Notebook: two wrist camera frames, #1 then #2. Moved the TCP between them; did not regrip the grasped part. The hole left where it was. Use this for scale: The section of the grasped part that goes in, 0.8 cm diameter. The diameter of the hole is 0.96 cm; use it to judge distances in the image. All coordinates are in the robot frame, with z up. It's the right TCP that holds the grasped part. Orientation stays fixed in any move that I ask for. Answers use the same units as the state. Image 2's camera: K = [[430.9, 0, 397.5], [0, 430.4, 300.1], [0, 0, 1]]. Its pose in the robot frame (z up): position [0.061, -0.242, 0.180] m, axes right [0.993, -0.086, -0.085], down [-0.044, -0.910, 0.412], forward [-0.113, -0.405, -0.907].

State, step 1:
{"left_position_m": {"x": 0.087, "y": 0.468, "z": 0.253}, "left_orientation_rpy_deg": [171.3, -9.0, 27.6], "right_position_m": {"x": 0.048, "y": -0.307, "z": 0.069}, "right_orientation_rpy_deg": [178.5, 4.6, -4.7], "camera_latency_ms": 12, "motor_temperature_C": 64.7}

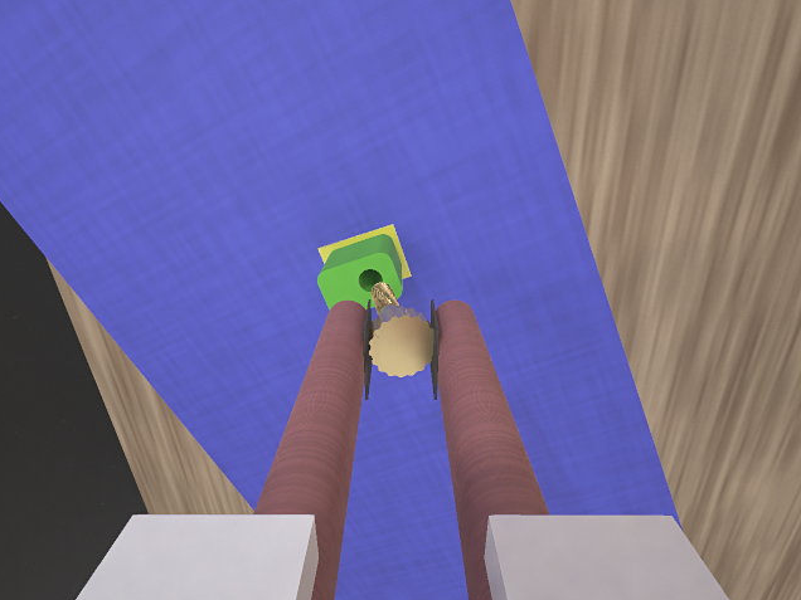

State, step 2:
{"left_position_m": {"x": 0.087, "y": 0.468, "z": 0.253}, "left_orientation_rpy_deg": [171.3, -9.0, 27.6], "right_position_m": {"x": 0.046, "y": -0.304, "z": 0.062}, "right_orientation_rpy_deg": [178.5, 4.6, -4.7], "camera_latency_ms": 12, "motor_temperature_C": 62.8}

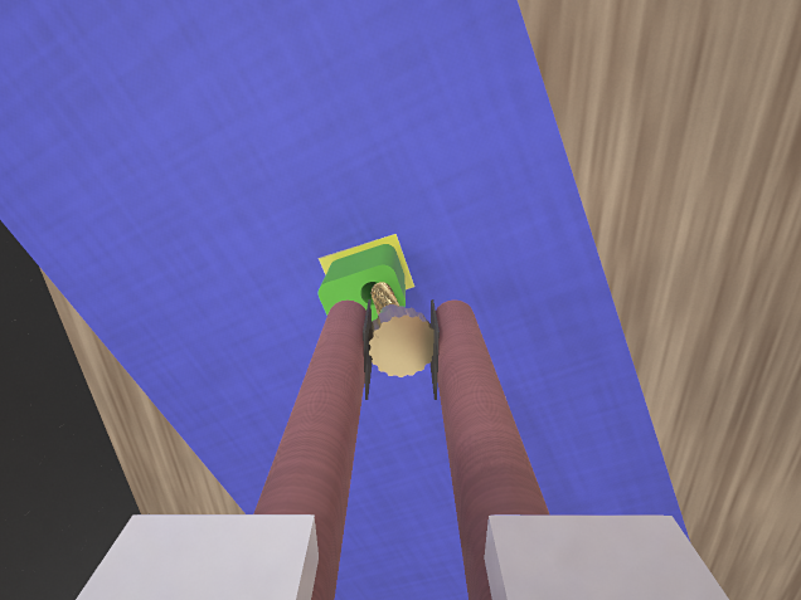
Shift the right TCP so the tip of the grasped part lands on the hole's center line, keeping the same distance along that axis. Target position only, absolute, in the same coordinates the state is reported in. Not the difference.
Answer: {"x": 0.043, "y": -0.305, "z": 0.062}
